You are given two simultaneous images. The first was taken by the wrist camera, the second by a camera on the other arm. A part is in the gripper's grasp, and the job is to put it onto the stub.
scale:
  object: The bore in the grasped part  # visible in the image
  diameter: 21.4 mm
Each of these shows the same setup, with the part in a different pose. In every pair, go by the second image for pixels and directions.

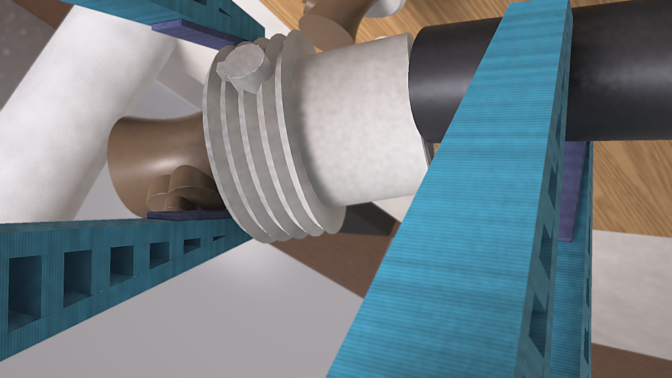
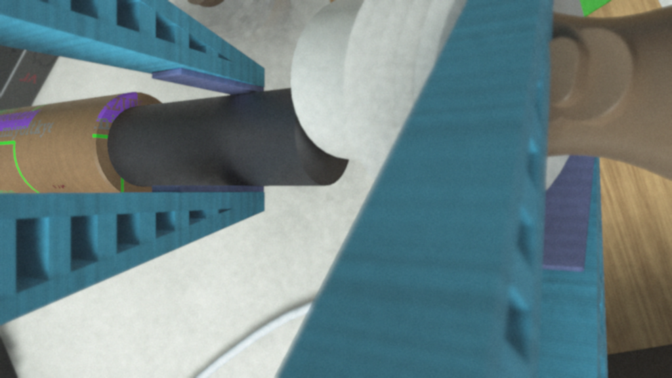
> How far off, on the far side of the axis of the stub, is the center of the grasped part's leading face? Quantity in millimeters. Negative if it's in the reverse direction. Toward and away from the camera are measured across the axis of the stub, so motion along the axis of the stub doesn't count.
4.2
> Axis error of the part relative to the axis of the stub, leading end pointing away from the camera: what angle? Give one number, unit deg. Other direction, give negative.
19.2

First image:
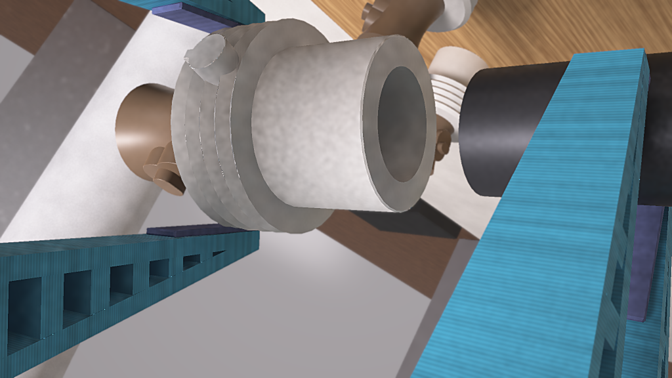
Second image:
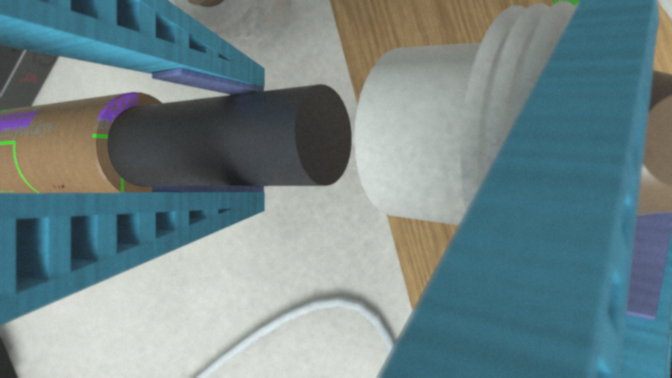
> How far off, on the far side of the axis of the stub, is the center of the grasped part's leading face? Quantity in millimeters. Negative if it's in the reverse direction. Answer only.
2.0
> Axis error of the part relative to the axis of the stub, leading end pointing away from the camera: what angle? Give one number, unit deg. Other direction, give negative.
4.7

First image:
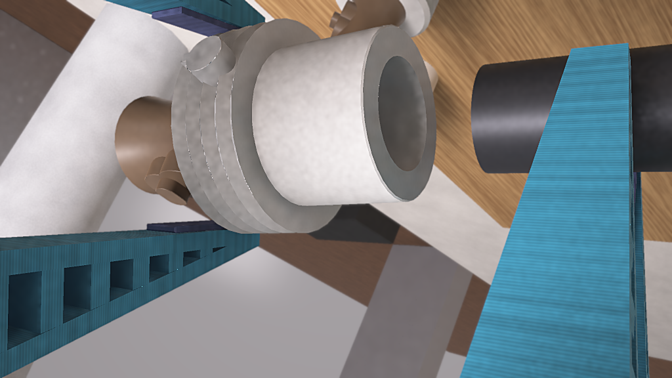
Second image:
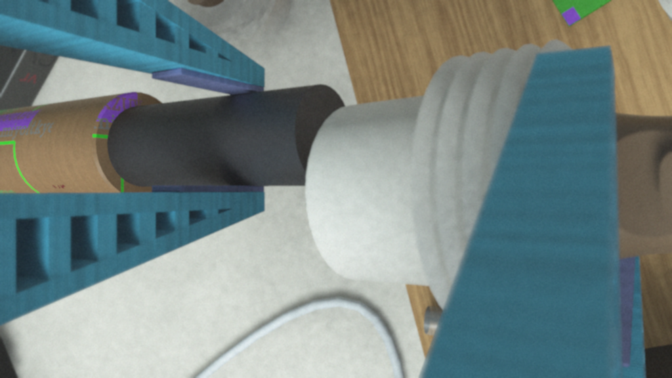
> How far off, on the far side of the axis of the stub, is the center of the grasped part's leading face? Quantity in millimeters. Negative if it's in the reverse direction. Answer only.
-6.9
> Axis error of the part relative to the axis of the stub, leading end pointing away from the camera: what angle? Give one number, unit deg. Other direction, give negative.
2.6

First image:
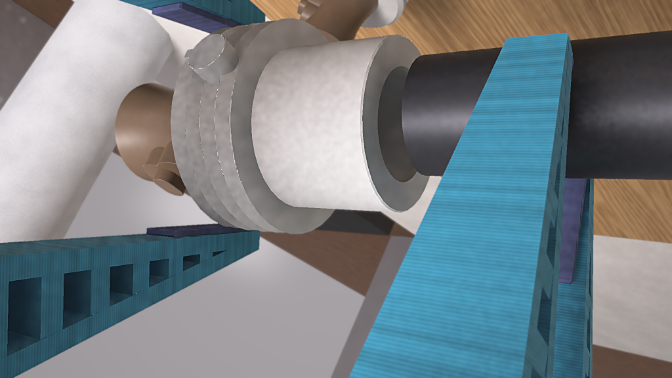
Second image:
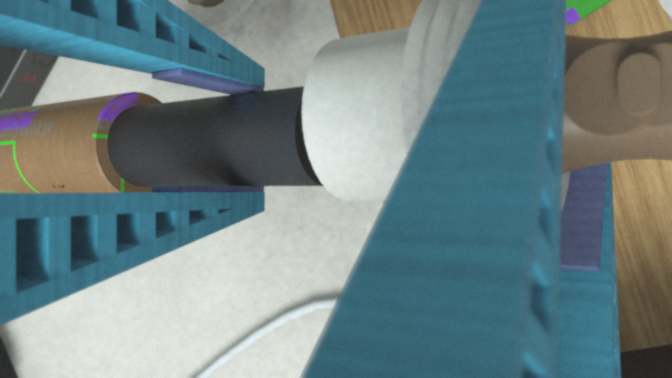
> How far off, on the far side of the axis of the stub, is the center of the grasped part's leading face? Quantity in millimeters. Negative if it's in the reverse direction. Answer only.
0.5
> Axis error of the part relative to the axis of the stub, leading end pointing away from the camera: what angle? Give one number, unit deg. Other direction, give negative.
0.0

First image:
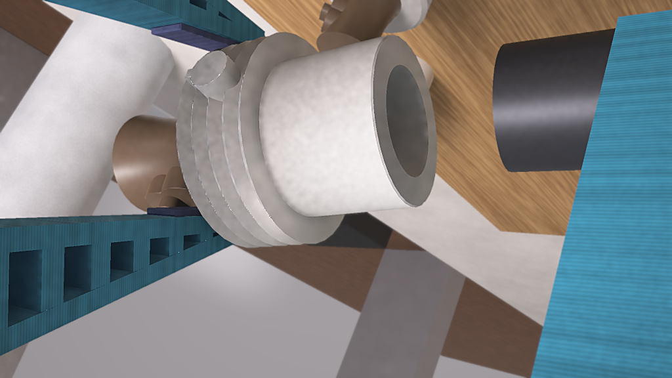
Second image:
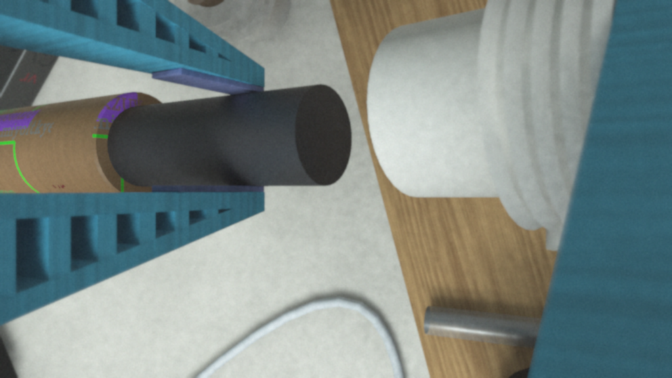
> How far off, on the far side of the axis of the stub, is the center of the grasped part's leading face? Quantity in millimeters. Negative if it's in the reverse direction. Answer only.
2.1
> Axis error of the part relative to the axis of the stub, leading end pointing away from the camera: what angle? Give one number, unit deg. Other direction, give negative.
5.4

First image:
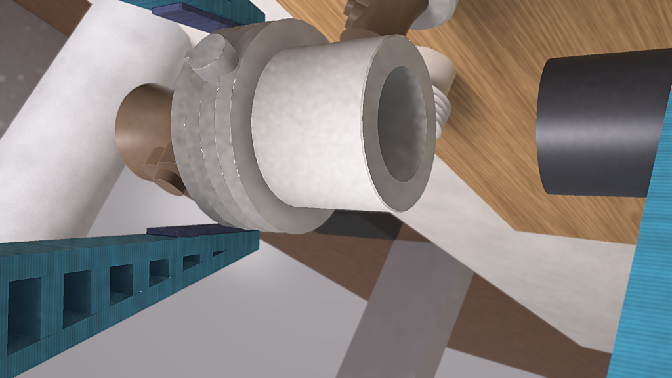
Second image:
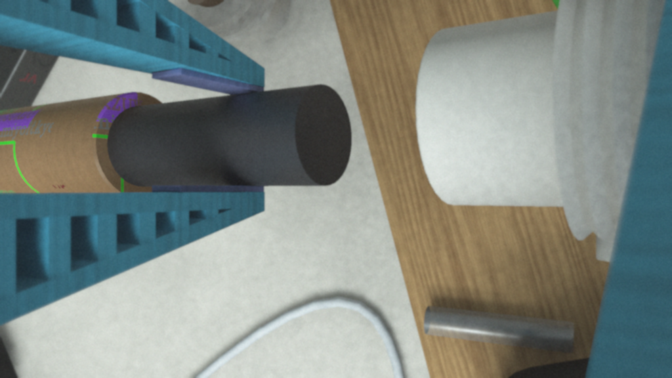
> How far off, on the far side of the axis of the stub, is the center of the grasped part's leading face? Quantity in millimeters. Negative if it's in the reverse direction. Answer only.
3.1
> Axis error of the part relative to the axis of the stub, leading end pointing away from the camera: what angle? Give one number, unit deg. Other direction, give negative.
0.0
